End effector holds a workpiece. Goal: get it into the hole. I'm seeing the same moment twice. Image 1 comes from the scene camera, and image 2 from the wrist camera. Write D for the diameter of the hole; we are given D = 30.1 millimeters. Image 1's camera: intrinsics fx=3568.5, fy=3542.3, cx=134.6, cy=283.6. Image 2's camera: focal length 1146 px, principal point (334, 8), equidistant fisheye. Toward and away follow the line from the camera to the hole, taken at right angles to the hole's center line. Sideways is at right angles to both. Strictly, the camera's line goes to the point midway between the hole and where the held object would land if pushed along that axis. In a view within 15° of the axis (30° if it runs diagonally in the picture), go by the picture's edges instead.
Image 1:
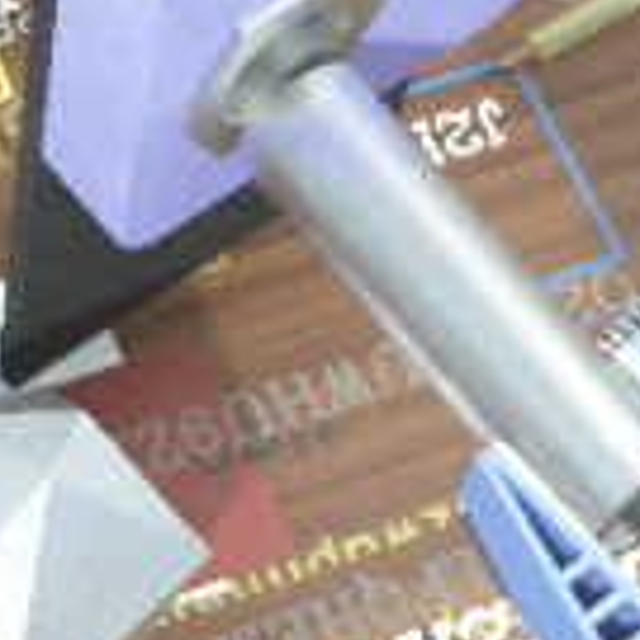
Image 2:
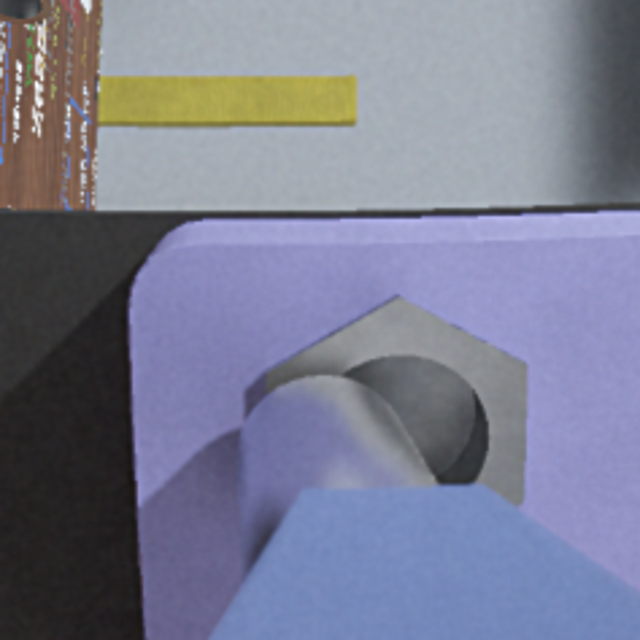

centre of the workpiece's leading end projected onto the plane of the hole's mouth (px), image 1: (280, 100)
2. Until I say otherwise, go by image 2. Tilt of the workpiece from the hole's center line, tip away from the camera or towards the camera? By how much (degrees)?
2.9° away
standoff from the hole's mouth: 0.46 cm
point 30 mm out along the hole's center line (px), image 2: (417, 512)
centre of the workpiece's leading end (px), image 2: (322, 457)
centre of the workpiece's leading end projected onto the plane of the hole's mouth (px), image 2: (321, 447)
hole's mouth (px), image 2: (398, 441)
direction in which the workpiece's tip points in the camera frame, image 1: [-0.58, -0.71, 0.41]
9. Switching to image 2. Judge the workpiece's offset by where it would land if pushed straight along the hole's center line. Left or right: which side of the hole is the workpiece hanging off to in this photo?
left
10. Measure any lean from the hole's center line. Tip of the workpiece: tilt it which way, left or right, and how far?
3.9° to the right
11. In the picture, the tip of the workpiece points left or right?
left
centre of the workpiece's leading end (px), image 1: (296, 117)
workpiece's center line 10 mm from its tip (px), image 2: (328, 476)
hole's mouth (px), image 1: (285, 66)
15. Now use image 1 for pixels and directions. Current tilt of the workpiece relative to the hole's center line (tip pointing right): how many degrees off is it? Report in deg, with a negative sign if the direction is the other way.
1.6
